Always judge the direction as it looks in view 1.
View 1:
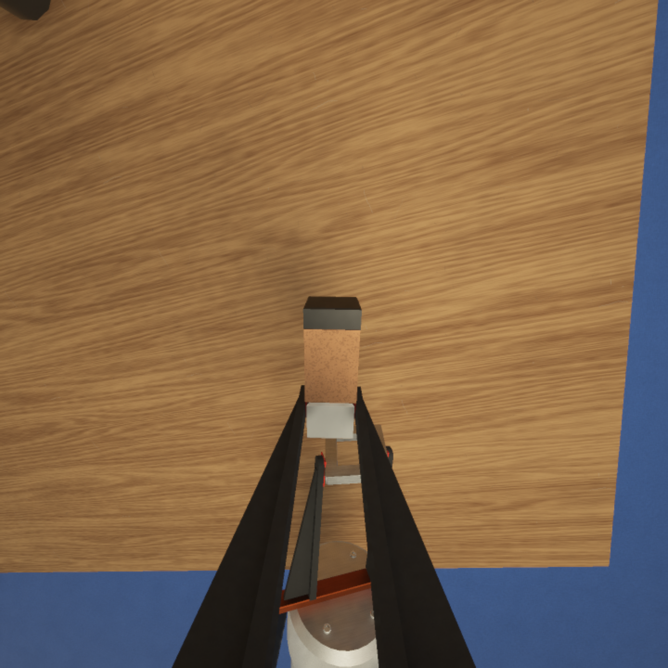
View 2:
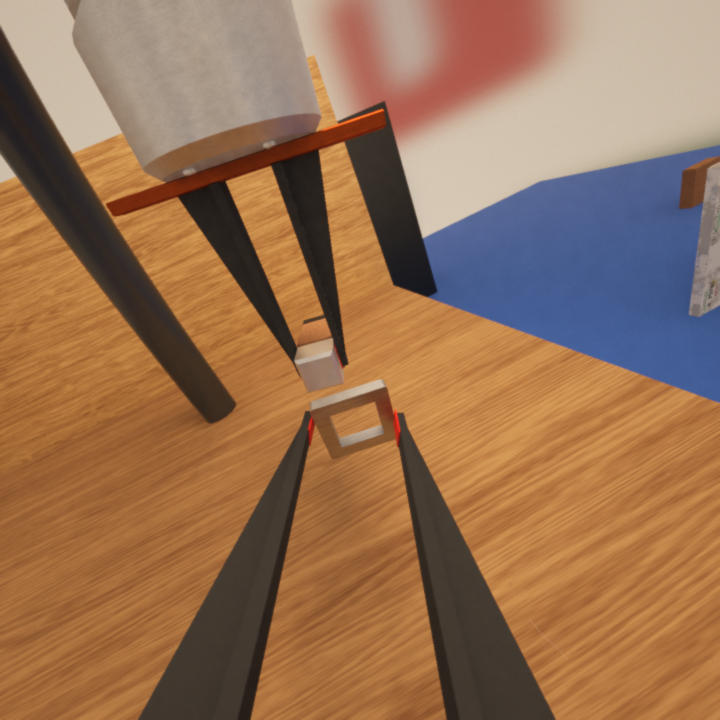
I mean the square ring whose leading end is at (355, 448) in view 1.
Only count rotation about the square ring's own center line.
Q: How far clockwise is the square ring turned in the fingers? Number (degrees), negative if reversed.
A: 15
